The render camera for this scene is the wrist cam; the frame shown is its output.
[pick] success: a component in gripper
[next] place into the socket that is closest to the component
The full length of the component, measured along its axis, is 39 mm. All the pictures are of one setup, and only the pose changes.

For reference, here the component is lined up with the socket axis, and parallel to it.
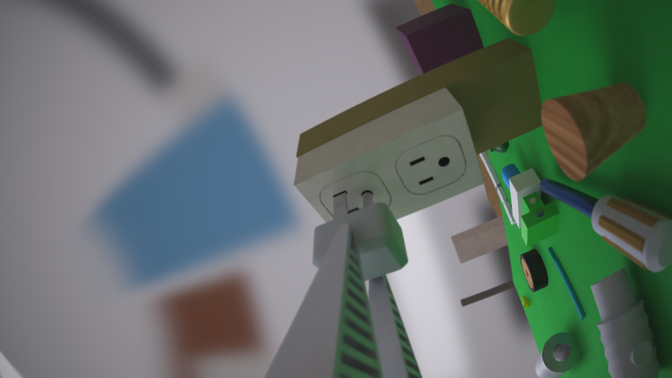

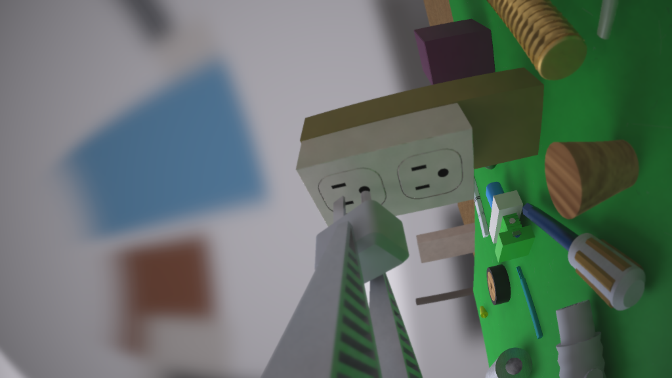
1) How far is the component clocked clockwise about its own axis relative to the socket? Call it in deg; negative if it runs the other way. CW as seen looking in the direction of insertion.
-27

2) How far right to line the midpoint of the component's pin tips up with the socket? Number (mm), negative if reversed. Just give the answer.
-1.7

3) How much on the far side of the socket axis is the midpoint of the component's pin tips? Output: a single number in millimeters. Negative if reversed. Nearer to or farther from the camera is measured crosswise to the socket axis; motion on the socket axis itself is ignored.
-0.4
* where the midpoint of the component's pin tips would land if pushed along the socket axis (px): (356, 192)
